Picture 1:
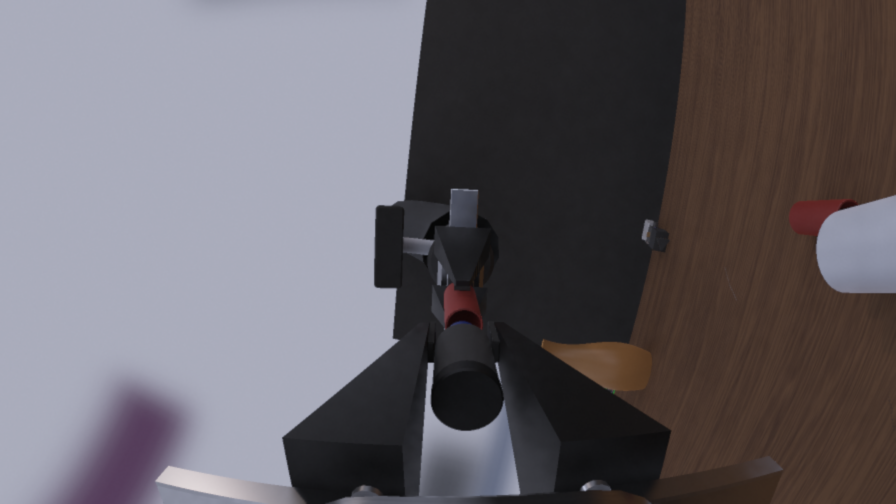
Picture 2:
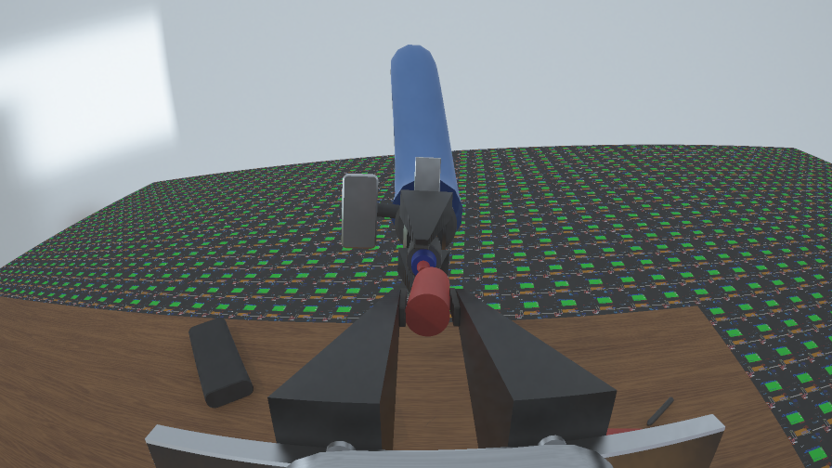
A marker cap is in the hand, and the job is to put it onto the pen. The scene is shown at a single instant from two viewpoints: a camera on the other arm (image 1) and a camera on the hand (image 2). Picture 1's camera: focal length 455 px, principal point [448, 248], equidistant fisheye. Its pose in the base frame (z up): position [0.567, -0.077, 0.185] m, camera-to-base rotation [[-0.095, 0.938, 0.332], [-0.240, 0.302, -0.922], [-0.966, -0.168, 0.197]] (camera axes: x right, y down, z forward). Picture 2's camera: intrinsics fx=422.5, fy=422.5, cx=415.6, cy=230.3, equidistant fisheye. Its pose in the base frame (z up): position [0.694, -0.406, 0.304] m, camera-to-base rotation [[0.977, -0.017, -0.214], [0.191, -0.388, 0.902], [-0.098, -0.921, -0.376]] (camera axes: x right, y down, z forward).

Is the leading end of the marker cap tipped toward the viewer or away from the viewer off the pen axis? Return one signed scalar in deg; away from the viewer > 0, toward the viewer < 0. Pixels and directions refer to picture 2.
1.1
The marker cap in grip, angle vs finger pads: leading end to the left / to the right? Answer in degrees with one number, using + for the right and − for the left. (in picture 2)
4.4
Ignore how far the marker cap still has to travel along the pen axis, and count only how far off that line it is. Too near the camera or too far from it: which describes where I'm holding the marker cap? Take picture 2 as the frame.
Too far from it.
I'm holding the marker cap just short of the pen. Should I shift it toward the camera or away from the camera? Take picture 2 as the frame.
I should shift it toward the camera.
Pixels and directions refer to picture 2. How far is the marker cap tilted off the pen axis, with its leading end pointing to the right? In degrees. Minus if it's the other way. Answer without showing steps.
1.9
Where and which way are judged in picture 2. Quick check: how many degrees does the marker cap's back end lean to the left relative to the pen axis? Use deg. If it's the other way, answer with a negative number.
1.9
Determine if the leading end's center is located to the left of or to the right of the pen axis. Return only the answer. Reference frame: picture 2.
right
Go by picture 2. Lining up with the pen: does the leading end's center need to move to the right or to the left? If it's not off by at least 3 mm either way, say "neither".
left
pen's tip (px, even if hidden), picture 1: [461, 329]
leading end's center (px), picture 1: [464, 325]
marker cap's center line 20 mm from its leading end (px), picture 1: [461, 310]
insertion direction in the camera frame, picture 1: [0.00, 0.17, -0.99]
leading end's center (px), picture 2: [431, 284]
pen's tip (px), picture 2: [423, 271]
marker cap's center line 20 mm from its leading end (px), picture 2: [429, 297]
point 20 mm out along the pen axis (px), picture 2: [421, 283]
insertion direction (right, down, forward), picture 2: [0.04, -0.17, 0.99]
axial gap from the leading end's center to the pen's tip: 16 mm
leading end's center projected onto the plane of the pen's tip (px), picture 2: [431, 274]
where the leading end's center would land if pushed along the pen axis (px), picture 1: [465, 339]
